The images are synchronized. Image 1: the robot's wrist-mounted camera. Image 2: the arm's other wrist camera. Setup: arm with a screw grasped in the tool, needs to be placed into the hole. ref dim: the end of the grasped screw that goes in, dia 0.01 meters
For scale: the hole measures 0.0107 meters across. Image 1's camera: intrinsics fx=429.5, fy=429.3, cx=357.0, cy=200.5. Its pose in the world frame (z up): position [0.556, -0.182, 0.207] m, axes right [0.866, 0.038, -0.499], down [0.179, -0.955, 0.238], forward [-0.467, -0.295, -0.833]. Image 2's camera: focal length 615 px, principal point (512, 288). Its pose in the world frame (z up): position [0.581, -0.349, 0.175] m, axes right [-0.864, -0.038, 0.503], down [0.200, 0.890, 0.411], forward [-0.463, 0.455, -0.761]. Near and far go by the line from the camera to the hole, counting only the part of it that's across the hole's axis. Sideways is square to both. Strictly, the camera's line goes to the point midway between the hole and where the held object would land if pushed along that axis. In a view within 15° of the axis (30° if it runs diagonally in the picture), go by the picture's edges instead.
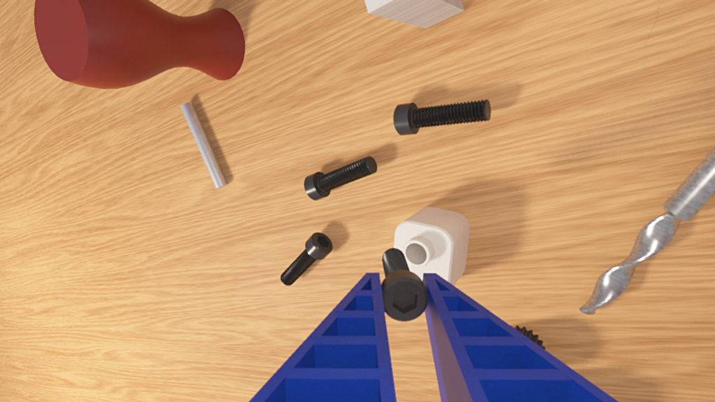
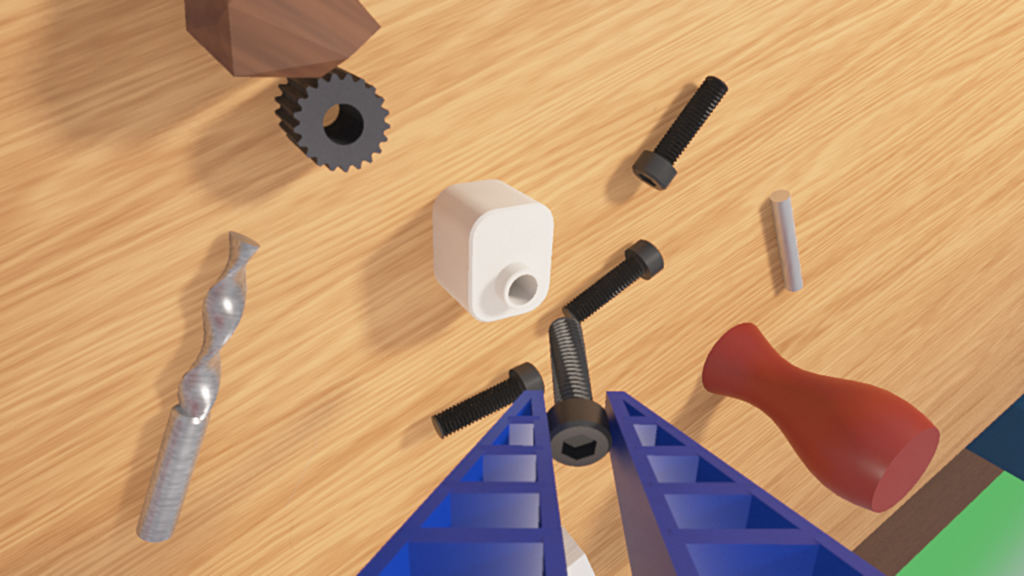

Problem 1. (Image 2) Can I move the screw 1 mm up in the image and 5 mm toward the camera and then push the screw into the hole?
Not yet. Tilt the screw's tail end 25° up in the image and 18° away from the camera, pivoting on its leading end. Then make that move, and guide it straight in.
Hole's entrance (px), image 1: (415, 253)
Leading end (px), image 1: (393, 258)
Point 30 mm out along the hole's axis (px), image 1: (387, 279)
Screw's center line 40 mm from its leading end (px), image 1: (403, 295)
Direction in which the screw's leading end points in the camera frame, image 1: [0.00, -0.18, 0.98]
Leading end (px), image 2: (565, 329)
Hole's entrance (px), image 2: (523, 290)
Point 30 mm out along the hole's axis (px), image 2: (580, 335)
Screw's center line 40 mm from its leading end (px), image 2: (577, 433)
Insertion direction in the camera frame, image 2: [-0.50, -0.41, 0.76]
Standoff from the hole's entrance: 19 mm
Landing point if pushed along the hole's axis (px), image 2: (529, 300)
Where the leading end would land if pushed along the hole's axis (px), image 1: (411, 243)

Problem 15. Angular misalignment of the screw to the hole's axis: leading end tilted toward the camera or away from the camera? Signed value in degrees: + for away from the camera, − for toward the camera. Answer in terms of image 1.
25

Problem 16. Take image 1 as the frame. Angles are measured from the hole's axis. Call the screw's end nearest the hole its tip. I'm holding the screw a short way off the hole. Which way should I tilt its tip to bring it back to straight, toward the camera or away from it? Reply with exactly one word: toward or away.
toward
